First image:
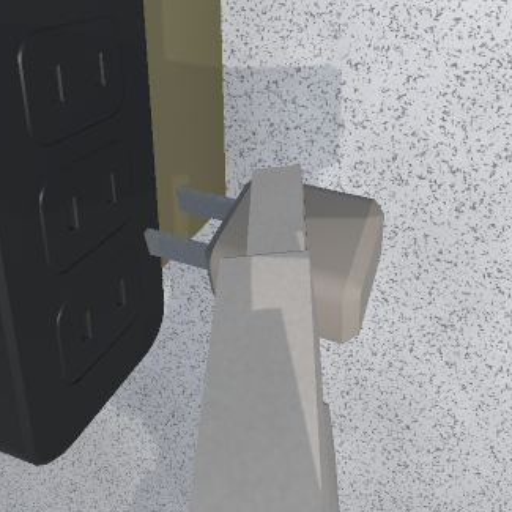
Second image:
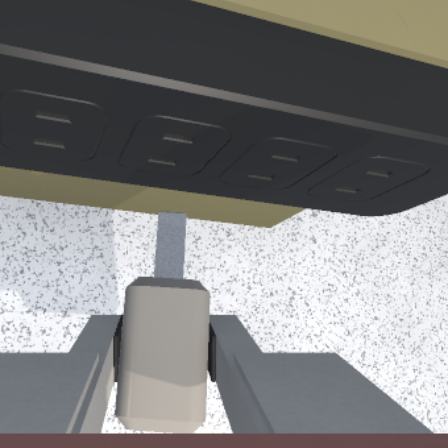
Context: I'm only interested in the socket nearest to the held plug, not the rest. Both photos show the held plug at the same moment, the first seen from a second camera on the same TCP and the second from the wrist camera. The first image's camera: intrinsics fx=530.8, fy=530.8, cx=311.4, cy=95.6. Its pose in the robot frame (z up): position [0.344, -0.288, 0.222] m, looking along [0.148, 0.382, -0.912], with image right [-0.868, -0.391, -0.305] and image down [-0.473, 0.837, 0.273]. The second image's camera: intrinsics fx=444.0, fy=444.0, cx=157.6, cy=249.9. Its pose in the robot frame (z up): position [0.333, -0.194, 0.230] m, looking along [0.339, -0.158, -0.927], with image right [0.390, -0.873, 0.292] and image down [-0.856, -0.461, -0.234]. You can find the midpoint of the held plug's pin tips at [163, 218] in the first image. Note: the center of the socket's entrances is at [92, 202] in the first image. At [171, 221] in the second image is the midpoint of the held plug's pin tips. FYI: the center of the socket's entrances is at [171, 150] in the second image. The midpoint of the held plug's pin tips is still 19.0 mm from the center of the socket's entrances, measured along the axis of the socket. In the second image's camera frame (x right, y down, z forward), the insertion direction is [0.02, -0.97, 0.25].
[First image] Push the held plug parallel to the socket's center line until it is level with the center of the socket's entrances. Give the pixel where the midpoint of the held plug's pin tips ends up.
[90, 203]

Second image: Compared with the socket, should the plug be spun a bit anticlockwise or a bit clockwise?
clockwise

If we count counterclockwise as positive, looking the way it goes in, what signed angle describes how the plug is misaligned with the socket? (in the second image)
17.0°

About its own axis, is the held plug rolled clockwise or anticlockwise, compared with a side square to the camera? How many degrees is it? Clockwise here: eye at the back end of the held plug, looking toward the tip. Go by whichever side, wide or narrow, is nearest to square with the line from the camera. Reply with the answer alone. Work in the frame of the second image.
clockwise, 0.6°

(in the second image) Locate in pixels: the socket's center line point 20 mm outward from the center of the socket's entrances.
[170, 226]

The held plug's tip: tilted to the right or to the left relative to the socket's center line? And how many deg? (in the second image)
right, 2.6°

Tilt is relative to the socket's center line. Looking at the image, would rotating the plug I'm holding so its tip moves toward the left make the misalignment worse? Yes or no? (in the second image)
No

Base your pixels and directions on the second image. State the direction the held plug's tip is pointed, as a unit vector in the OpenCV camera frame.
[0.07, -0.96, 0.27]

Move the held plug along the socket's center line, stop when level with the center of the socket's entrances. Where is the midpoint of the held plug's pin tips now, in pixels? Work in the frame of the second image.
[172, 149]

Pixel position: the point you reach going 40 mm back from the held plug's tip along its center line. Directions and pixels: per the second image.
[160, 398]

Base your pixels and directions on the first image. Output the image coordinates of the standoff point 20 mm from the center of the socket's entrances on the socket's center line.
[169, 218]

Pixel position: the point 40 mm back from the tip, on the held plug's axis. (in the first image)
[343, 264]

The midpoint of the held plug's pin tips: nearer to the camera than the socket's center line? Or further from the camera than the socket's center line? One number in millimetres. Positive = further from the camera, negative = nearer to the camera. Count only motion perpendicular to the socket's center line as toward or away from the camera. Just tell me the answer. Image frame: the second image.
-0.7

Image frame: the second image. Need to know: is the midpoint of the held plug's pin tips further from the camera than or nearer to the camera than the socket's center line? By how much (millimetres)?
nearer, 0.7 mm

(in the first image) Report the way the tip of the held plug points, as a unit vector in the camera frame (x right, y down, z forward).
[-0.95, -0.16, 0.27]

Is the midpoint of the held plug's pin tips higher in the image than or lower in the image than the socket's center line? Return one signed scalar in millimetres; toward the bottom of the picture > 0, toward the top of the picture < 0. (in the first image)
0.3
